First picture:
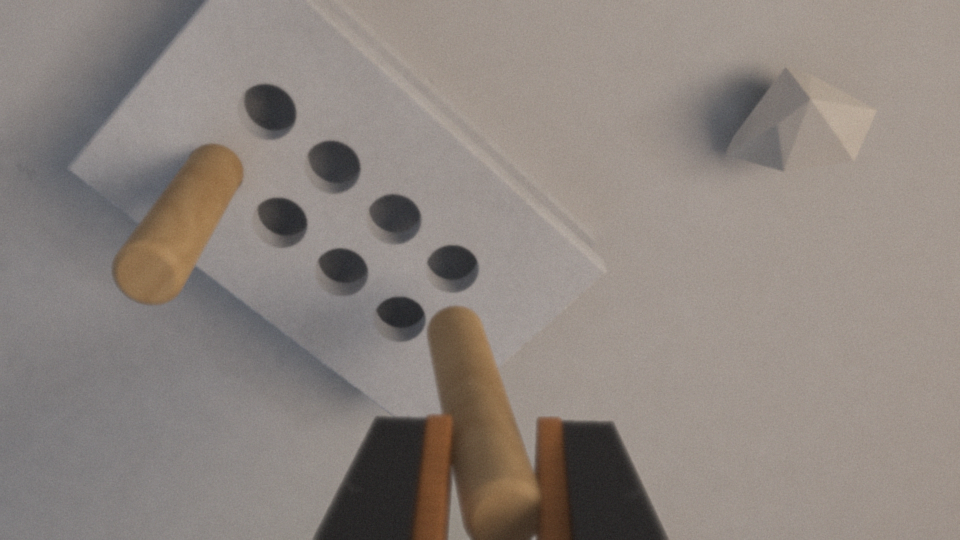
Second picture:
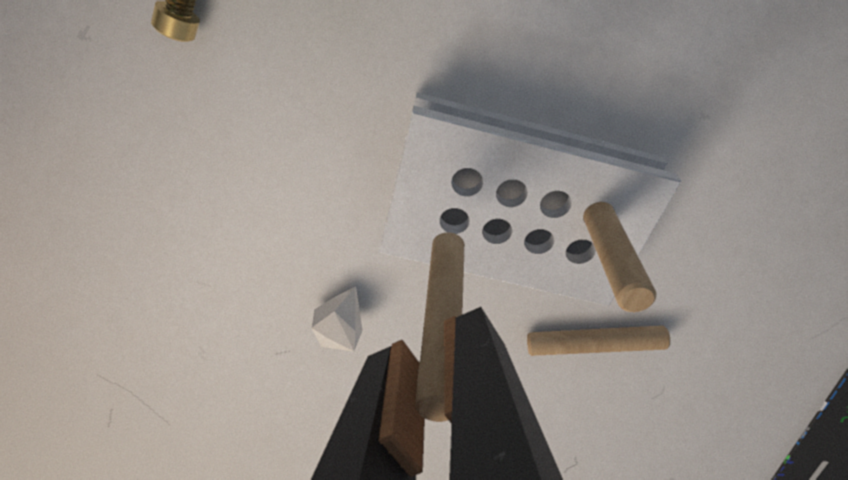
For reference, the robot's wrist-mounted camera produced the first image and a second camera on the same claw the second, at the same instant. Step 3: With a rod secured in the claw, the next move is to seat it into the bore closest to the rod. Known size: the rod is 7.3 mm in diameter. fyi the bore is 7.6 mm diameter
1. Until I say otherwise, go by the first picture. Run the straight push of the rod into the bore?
Not yet. Tilt the rod's rear end 5° left and 6° away from the camera, pivoting on its tip. Shift the rod 2.4 mm towards the camera. Then guide it straight in.
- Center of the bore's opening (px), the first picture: [452, 269]
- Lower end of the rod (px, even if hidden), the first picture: [454, 329]
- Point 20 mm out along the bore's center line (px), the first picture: [454, 340]
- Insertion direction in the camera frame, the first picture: [-0.03, -0.42, 0.91]
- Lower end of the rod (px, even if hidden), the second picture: [448, 242]
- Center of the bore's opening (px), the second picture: [454, 221]
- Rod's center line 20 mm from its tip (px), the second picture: [443, 309]
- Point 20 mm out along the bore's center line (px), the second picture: [453, 268]
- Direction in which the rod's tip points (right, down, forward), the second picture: [0.08, -0.65, 0.76]
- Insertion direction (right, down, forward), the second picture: [0.06, -0.54, 0.84]
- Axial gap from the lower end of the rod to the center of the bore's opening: 13.1 mm
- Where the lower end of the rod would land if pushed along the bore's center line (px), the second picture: [449, 213]
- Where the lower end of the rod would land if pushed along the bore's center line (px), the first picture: [453, 284]
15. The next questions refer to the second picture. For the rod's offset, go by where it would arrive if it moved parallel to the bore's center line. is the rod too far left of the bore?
yes
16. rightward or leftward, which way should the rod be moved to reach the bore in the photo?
rightward
